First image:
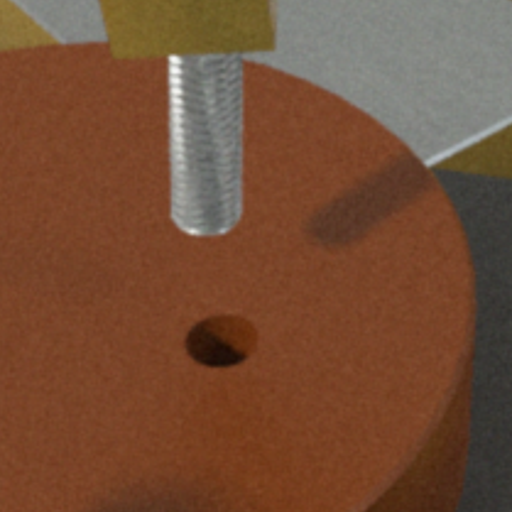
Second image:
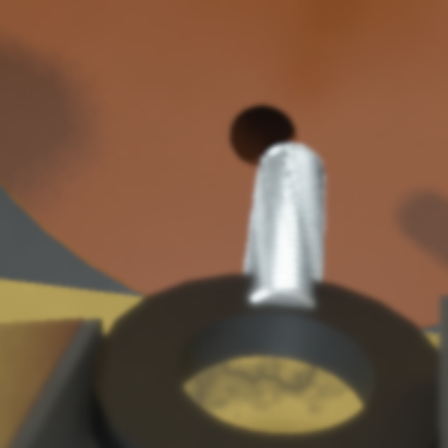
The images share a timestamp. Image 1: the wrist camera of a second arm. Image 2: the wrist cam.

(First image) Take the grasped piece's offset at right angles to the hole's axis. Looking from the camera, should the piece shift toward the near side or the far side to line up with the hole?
Near side

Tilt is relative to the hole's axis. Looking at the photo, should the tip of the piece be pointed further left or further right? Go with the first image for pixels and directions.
It should be pointed further right.

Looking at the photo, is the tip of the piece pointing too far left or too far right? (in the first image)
It's pointing too far left.
